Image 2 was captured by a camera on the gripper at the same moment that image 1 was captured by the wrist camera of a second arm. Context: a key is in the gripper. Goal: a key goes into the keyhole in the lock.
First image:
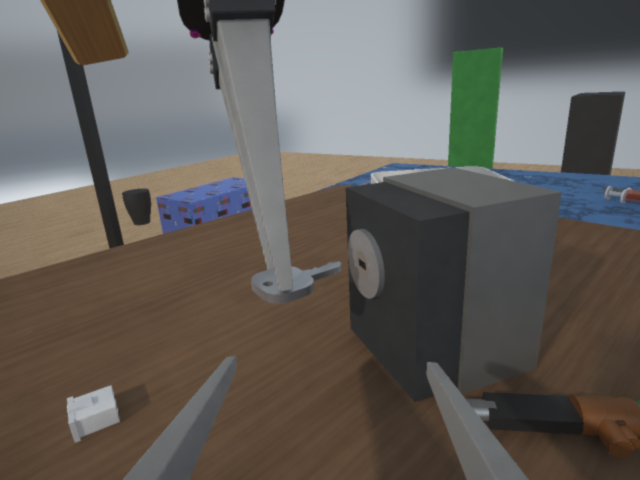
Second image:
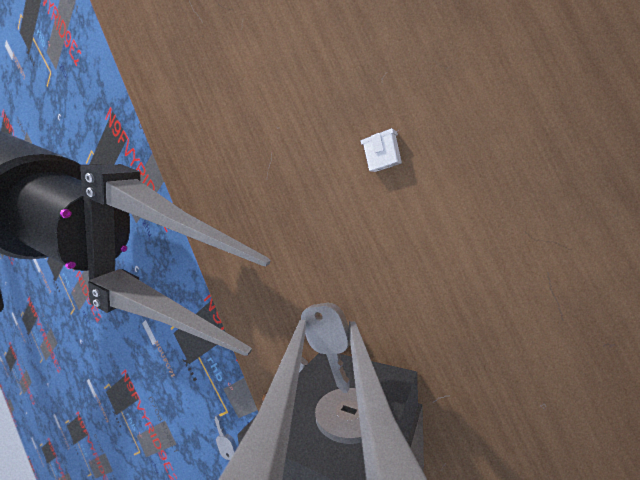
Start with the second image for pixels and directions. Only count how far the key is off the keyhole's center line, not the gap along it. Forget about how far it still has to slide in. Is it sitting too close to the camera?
Yes

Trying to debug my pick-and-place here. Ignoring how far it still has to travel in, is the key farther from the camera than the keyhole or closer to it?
Closer

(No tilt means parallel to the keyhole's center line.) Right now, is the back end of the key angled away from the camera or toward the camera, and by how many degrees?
Away from the camera, 5 degrees

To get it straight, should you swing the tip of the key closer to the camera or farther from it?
farther

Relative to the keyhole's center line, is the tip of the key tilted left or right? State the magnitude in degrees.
15° right

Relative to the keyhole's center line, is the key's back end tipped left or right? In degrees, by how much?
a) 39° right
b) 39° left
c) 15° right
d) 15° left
d

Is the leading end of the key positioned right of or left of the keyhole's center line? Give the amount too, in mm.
0.6 mm left

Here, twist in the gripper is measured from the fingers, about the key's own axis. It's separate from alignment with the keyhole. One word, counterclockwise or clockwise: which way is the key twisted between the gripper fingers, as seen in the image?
clockwise

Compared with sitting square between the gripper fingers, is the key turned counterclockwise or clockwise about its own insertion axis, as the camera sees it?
Clockwise

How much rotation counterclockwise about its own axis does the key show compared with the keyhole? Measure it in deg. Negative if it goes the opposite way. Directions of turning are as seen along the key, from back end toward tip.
-3
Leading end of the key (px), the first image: (340, 265)
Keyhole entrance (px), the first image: (362, 264)
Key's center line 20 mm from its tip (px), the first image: (301, 277)
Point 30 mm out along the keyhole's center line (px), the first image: (296, 277)
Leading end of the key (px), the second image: (346, 390)
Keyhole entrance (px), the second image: (349, 409)
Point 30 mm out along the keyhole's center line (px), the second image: (345, 346)
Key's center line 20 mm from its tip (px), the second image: (332, 347)
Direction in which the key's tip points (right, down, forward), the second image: [0.32, 0.95, 0.02]
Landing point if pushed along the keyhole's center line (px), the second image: (347, 412)
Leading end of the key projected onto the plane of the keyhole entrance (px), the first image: (362, 260)
